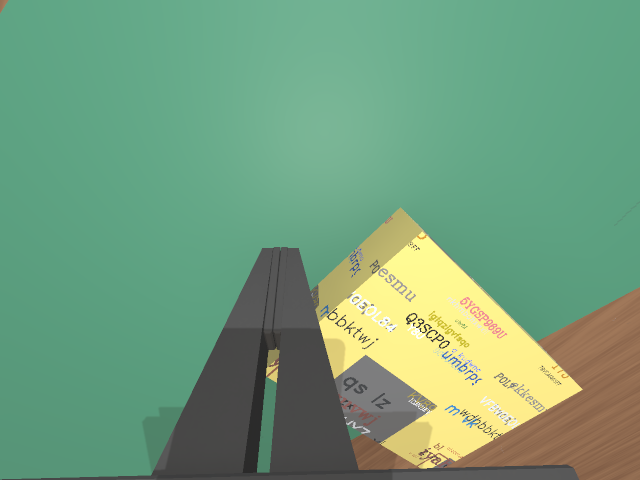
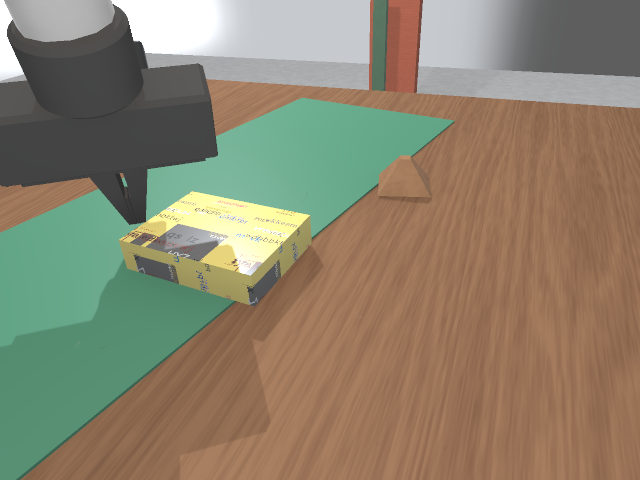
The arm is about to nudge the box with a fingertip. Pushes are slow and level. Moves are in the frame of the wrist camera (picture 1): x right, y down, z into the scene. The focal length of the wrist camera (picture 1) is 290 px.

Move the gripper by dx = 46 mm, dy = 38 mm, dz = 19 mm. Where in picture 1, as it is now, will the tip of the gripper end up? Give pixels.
[401, 348]

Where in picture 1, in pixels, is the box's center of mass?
[417, 358]

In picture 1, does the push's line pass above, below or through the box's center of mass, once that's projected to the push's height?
Through it

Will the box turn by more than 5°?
No
